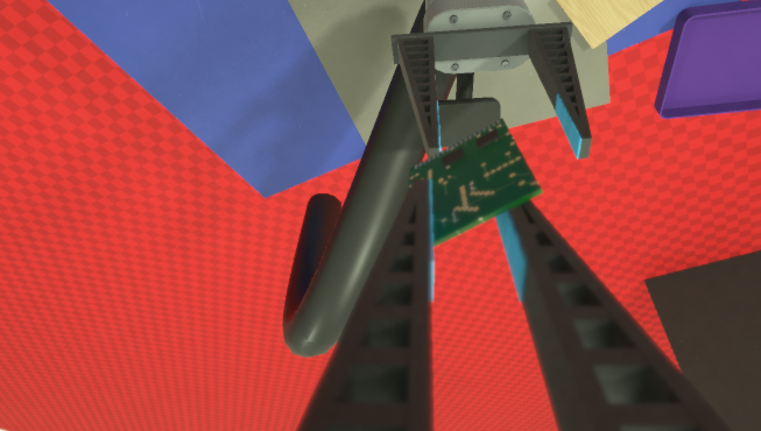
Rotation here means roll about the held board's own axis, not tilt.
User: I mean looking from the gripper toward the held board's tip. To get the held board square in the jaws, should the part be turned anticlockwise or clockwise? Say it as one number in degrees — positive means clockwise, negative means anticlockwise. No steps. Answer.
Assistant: 31

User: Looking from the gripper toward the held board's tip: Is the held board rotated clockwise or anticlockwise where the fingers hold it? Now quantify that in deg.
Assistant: 31 degrees anticlockwise

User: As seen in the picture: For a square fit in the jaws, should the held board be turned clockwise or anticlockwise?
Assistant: Clockwise

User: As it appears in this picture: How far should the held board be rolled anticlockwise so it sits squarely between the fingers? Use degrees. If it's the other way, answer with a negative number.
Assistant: -31
